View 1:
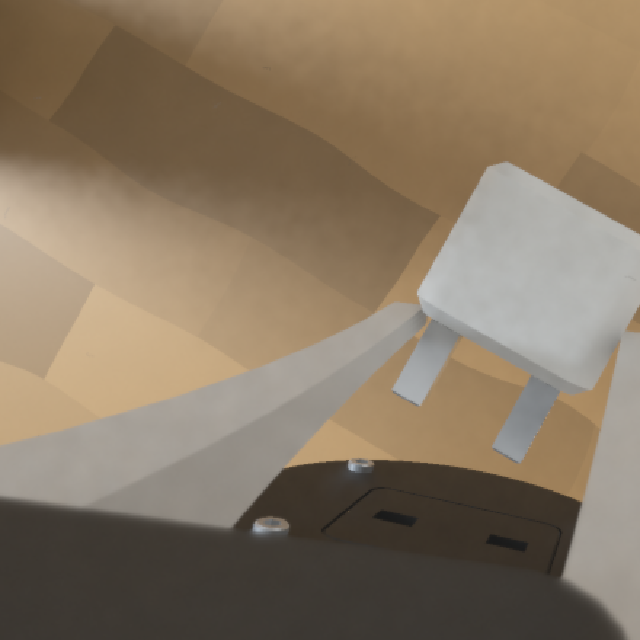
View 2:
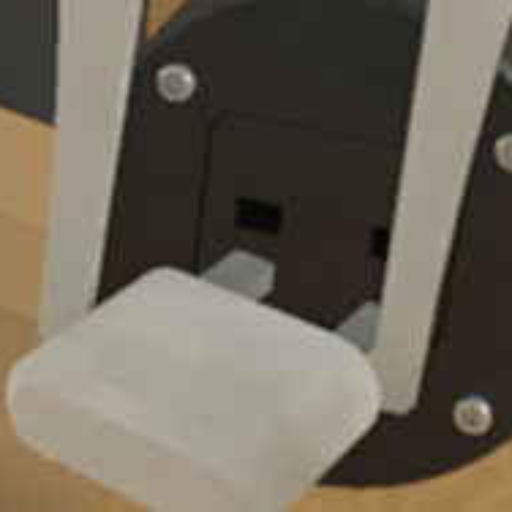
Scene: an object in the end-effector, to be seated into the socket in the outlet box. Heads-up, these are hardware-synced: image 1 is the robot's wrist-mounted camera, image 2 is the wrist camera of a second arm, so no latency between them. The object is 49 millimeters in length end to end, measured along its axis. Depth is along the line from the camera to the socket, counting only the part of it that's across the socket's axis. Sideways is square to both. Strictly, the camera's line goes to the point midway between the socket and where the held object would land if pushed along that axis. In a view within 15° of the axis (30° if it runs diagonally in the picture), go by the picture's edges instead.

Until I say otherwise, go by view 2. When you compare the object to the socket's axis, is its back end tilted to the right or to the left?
Left
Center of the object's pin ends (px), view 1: (456, 426)
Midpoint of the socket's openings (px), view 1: (451, 530)
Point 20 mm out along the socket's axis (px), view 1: (473, 427)
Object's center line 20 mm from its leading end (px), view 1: (507, 335)
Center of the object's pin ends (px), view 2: (320, 294)
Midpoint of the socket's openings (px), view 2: (326, 231)
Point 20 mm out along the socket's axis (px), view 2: (297, 291)
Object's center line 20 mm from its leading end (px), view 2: (248, 353)
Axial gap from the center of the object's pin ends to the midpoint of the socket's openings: 19.5 mm
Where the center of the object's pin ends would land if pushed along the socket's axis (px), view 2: (346, 235)
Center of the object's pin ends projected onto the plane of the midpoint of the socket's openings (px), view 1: (435, 526)
